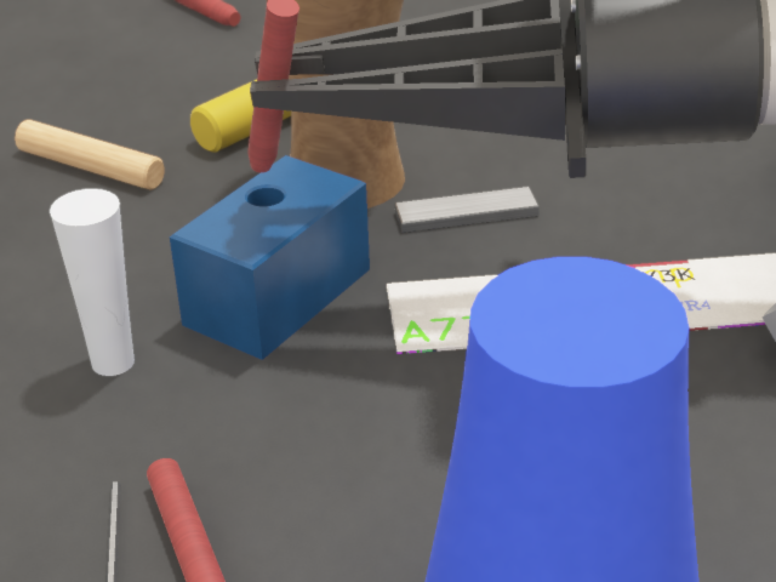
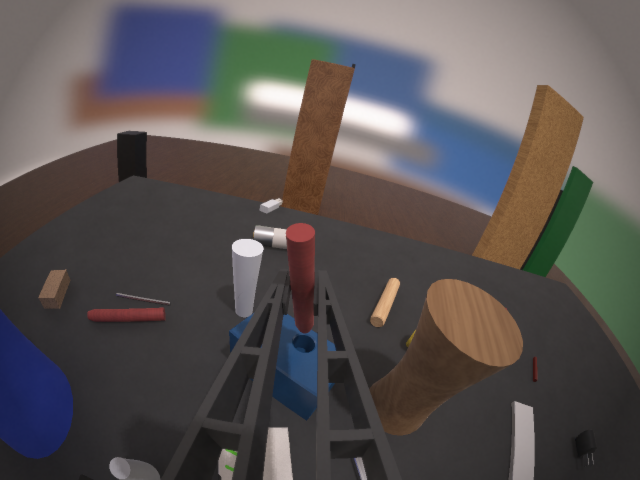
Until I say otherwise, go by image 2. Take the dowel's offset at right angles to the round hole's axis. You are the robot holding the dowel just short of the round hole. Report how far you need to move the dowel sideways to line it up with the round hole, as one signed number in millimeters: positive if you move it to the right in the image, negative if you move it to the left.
+2.5 mm
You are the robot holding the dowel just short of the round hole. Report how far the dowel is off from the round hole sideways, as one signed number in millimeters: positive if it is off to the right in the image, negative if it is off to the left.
-2.5 mm
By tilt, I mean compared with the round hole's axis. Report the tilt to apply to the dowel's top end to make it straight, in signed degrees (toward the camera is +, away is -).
-14°
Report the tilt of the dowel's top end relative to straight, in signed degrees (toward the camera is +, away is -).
+14°
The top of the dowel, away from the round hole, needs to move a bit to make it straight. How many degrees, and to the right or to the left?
9° to the right
